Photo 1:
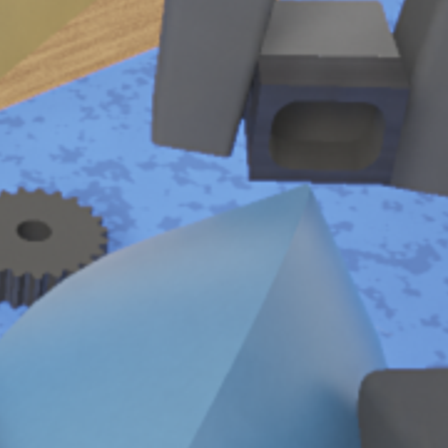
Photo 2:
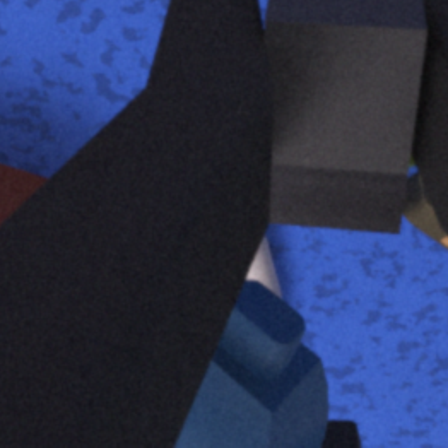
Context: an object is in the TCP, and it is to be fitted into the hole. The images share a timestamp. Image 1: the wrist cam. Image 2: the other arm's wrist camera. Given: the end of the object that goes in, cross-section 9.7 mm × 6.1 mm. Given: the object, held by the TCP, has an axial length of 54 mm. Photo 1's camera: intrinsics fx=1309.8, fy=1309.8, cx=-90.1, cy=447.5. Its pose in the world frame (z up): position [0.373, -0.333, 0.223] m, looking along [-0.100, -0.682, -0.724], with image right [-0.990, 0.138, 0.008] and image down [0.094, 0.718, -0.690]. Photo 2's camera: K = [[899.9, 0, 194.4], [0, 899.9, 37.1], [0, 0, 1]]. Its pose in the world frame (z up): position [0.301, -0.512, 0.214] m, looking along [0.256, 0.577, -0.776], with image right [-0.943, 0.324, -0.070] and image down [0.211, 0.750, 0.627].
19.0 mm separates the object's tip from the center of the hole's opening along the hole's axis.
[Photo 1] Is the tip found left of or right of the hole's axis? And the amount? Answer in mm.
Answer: Left, 6.1 mm
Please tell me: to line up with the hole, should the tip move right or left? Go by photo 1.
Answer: Right
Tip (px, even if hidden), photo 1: (271,228)
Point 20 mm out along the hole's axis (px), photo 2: (320,323)
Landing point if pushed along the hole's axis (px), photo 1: (261,137)
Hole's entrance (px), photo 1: (326,136)
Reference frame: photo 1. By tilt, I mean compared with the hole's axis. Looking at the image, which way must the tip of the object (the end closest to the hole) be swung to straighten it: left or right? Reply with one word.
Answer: left
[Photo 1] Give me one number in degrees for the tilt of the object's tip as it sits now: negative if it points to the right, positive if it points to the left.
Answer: -15°
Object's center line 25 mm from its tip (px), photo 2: (213,429)
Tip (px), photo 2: (267,310)
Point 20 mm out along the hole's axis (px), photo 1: (345,234)
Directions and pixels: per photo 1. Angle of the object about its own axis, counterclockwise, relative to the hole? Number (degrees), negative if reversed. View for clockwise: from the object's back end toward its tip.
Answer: +31
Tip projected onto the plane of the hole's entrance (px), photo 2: (271,187)
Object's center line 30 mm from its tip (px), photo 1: (179,417)
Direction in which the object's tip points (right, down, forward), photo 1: [0.42, -0.58, 0.70]
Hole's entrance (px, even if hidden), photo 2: (330,194)
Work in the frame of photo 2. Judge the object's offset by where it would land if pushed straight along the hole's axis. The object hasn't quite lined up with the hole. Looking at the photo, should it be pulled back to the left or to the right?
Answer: It should be pulled back to the right.
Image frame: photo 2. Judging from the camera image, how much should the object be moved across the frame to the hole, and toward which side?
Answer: 6.3 mm toward the right
